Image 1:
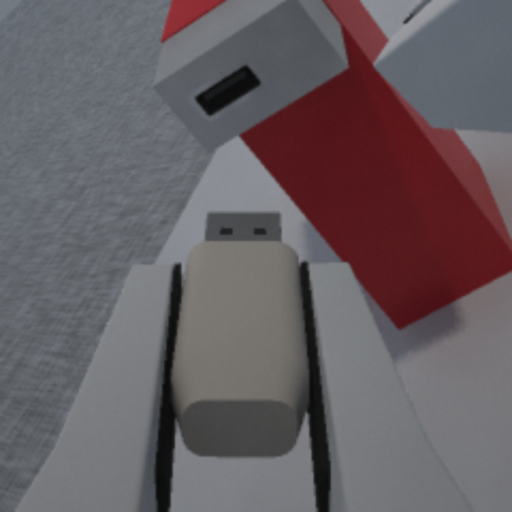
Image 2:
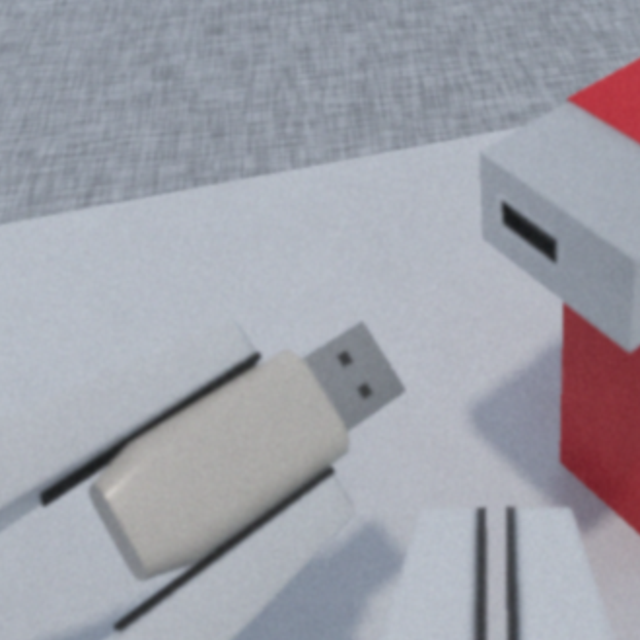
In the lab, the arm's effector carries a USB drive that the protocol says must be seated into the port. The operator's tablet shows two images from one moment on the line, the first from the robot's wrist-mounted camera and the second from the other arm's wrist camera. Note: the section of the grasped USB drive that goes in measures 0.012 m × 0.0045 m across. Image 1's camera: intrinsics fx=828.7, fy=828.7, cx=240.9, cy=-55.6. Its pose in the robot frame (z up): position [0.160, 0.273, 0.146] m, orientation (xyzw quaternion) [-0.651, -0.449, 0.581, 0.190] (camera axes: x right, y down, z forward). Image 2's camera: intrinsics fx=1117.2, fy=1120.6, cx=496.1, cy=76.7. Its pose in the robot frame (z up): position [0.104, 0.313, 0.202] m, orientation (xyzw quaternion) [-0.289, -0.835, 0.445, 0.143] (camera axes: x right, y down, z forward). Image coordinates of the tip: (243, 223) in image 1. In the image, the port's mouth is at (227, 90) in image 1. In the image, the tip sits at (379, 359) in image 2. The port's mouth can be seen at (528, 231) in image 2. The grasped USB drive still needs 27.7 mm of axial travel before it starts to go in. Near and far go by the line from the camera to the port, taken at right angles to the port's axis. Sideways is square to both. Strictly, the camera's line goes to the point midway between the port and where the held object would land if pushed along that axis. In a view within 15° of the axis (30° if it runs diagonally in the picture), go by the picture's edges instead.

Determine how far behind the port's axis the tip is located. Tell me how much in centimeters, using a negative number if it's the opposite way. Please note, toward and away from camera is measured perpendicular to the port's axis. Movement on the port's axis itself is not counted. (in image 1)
+0.9
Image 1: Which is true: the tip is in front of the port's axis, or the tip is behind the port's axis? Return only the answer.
Behind
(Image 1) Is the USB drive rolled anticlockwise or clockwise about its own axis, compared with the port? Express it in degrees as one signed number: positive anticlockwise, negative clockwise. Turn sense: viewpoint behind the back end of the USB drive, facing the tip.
-35.5
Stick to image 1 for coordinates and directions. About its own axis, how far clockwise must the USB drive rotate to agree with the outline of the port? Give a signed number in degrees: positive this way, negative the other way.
-35.5
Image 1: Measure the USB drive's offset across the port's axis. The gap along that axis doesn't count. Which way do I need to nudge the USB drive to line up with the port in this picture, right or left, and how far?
Left, 4 mm
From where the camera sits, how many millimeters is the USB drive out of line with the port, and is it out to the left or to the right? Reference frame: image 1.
4 mm, to the right
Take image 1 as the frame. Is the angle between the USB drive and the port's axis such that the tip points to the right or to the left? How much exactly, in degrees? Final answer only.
0.4° left
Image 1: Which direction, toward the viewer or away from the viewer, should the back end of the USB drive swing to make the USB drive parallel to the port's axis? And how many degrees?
6.3° away
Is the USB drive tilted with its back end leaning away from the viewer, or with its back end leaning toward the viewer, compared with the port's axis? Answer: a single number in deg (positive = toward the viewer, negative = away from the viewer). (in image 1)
+6.3
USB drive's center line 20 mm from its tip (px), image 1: (242, 302)
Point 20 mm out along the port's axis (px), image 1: (222, 149)
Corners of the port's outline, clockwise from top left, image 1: (193, 97), (246, 63), (262, 83), (209, 117)
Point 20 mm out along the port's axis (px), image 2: (427, 295)
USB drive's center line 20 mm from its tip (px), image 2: (267, 433)
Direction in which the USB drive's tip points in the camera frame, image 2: [0.70, -0.35, 0.63]
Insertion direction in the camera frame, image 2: [0.75, -0.38, 0.54]
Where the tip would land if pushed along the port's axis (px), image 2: (519, 269)
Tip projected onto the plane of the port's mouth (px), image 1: (247, 132)
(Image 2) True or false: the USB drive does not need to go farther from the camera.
True
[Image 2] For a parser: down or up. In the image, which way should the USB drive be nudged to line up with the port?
up
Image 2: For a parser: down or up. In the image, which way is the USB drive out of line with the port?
down
